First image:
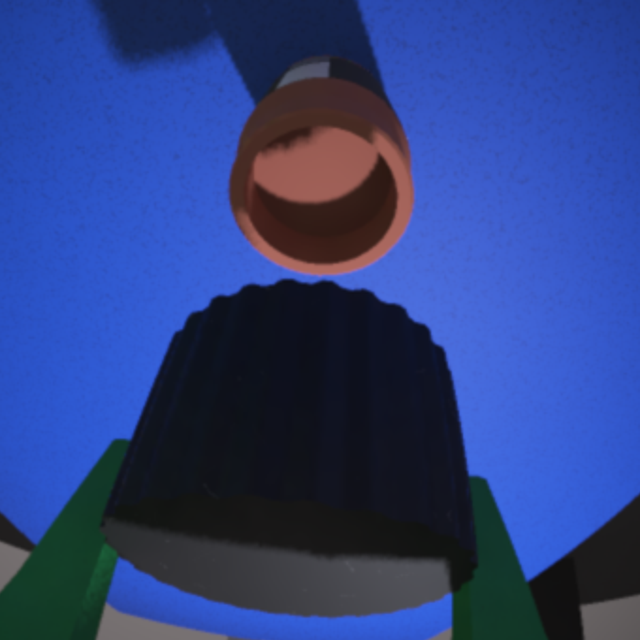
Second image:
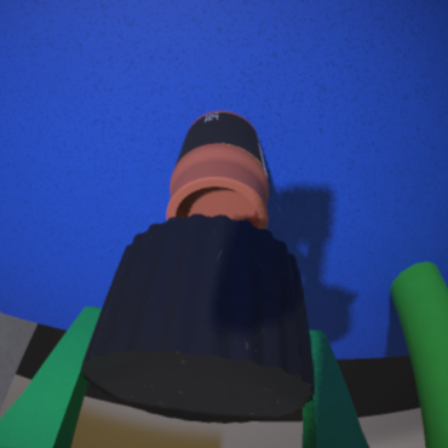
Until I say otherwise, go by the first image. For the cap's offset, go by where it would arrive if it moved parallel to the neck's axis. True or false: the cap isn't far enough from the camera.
False

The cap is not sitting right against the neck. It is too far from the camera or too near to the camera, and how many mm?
Too far from the camera, by 14.6 mm.
